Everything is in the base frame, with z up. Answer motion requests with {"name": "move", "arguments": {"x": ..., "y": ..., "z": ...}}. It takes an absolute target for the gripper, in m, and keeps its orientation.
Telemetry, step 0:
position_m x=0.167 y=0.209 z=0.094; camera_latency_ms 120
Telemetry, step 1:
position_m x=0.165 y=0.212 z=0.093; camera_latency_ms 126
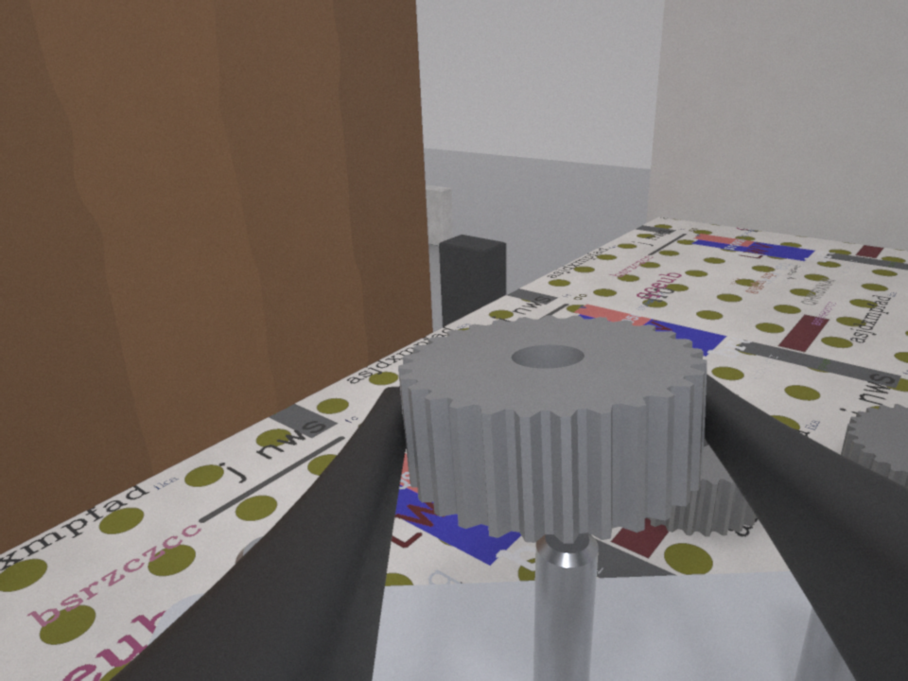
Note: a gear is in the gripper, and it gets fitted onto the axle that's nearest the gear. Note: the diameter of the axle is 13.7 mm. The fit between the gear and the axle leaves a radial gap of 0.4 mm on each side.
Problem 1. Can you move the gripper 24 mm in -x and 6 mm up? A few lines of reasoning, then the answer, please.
Now at x=0.165 y=0.212 z=0.093
Move by x=-0.024 y=0.000 z=0.006
x: 0.165 - 0.024 = 0.141
y: 0.212 + 0.000 = 0.212
z: 0.093 + 0.006 = 0.099
Final answer: {"name": "move", "arguments": {"x": 0.141, "y": 0.212, "z": 0.099}}
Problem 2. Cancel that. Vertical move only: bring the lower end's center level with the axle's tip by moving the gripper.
{"name": "move", "arguments": {"x": 0.165, "y": 0.212, "z": 0.073}}
